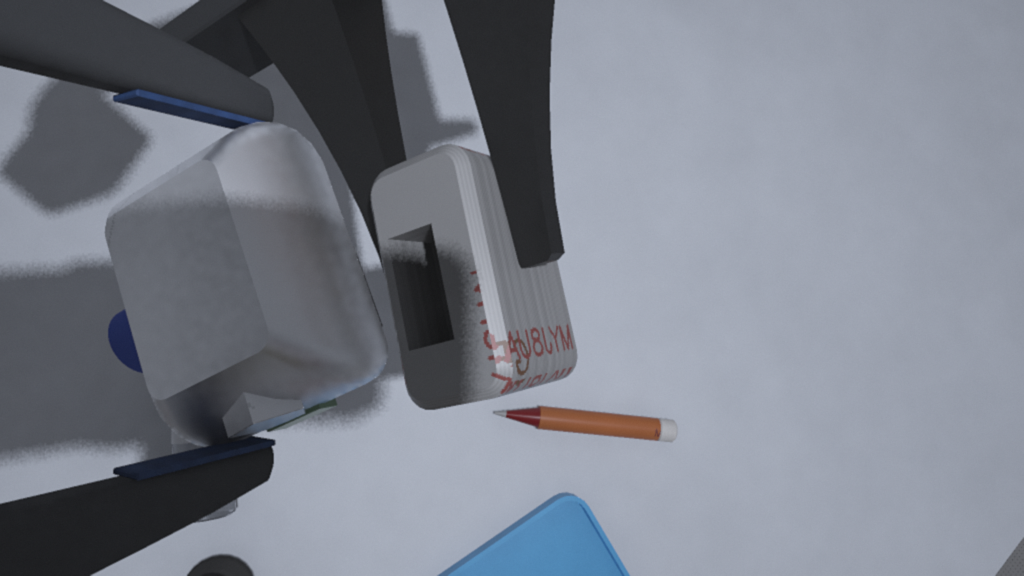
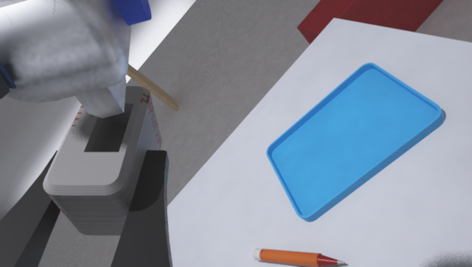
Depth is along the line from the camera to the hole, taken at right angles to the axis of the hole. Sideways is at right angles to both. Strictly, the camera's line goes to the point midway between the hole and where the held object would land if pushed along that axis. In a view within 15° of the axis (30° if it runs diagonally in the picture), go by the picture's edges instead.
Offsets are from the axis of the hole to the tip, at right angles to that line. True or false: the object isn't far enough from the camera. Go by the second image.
True
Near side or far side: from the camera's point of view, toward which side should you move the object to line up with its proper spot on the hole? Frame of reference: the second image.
Far side
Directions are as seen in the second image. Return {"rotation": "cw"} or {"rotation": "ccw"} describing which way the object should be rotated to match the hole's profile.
{"rotation": "cw"}
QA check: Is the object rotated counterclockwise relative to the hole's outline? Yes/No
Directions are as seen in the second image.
Yes
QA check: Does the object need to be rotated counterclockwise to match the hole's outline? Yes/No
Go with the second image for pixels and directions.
No
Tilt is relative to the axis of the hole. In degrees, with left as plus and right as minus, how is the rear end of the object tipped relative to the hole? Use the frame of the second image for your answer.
+10°
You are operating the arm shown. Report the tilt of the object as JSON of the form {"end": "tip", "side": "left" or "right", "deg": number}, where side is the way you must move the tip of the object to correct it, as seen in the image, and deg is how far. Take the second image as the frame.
{"end": "tip", "side": "left", "deg": 10}
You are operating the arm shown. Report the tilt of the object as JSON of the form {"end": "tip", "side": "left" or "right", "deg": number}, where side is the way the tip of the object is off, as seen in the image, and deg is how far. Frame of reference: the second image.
{"end": "tip", "side": "right", "deg": 10}
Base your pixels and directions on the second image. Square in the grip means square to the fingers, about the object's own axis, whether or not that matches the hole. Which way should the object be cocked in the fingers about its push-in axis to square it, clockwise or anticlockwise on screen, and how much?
clockwise, 24°
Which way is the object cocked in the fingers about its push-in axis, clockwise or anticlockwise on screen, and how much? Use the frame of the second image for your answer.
anticlockwise, 24°
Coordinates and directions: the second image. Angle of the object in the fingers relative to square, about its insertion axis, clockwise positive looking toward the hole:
-24°
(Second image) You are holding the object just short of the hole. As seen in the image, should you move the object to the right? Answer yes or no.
No
